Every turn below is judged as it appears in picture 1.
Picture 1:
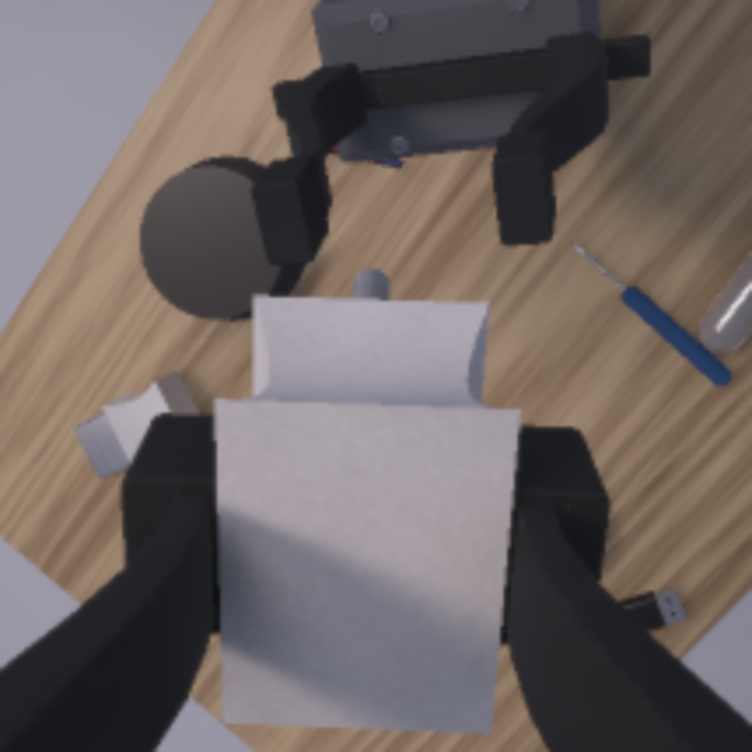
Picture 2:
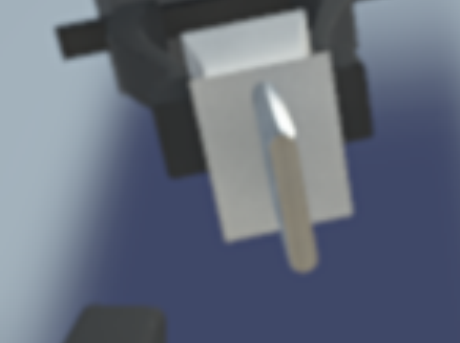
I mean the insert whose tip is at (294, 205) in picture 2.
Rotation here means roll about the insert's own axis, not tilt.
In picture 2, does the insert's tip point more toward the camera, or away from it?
Toward
